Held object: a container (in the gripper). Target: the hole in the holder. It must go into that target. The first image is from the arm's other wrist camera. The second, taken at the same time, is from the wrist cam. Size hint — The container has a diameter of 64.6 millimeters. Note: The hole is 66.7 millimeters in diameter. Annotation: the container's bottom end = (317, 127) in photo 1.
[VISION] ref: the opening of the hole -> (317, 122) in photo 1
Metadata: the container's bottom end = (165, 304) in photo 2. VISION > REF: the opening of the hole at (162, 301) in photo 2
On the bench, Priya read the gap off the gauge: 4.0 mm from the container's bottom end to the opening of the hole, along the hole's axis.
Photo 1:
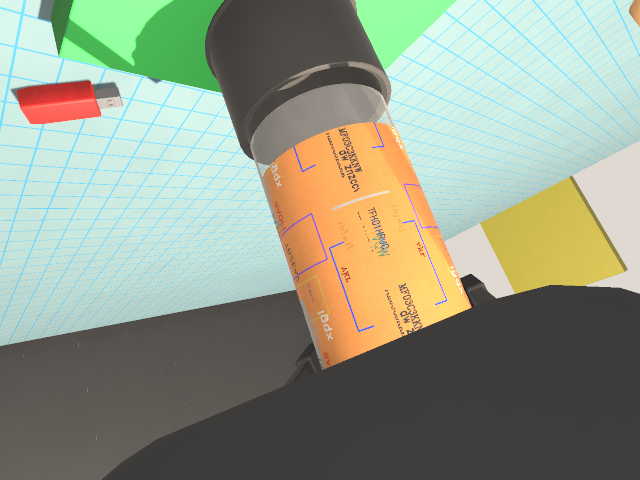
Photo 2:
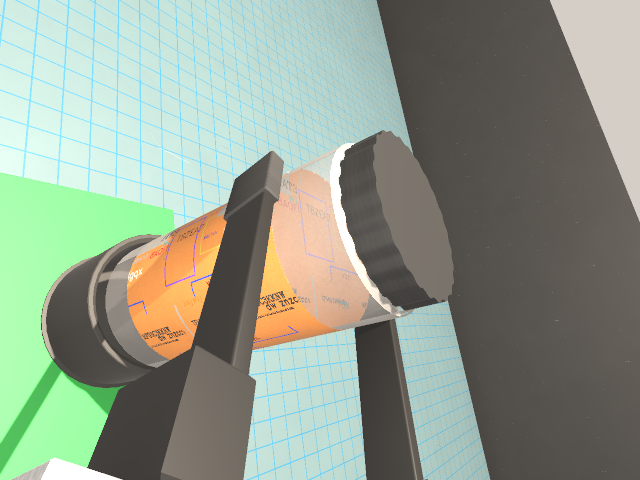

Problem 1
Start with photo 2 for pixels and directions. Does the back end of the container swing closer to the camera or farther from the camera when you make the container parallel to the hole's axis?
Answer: closer

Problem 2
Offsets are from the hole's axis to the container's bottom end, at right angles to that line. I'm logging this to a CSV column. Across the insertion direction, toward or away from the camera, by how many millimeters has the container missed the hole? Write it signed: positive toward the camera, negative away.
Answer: 2.0

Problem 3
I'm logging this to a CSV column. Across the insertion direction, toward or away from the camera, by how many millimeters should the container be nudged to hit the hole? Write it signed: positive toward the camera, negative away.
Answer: -2.0

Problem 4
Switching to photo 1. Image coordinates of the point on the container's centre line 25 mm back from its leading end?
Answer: (335, 175)

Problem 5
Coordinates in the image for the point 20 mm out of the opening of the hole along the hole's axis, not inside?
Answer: (331, 158)

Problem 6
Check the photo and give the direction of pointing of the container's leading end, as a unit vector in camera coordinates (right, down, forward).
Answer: [-0.32, -0.92, 0.22]

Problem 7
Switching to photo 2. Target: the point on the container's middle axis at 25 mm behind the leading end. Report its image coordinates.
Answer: (196, 293)

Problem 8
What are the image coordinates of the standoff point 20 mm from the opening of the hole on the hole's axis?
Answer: (184, 292)

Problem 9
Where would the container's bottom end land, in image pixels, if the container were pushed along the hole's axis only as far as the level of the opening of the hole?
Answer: (160, 306)

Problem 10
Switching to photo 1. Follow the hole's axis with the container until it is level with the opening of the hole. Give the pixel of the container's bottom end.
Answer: (314, 120)

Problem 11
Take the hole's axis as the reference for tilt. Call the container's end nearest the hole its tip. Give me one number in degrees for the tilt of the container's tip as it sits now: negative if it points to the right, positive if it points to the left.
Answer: -2°

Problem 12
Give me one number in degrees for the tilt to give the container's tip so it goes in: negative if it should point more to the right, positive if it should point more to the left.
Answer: +2°

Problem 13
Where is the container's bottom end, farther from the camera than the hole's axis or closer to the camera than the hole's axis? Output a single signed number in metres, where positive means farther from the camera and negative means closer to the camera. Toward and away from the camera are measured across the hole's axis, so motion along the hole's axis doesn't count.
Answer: -0.0029

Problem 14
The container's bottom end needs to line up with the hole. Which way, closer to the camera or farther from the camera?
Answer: farther
